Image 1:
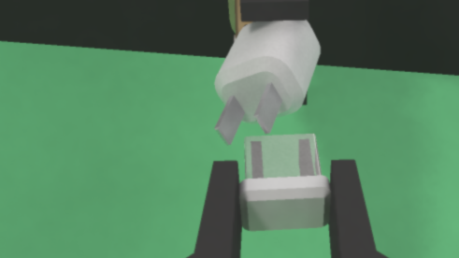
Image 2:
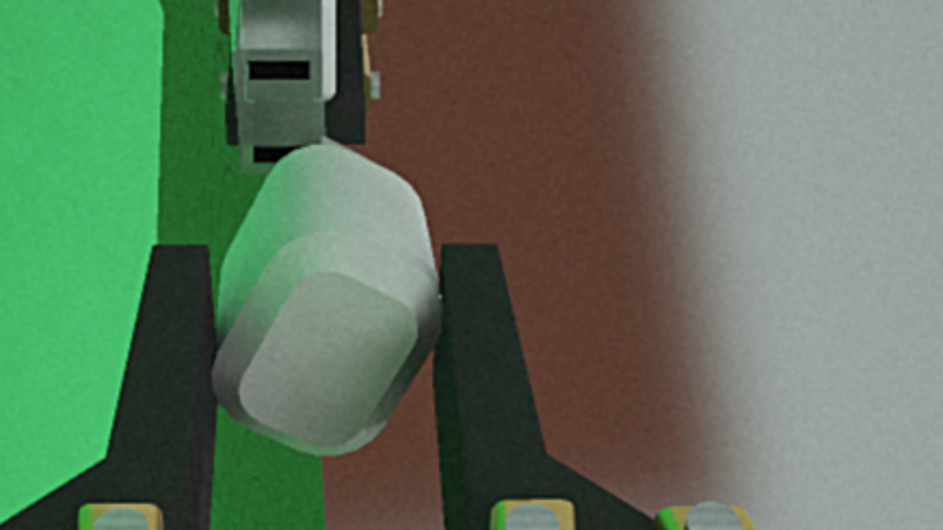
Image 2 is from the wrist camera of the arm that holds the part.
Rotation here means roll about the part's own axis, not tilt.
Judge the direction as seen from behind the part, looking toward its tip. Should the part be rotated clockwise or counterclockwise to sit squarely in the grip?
counterclockwise
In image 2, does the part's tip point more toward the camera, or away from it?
away
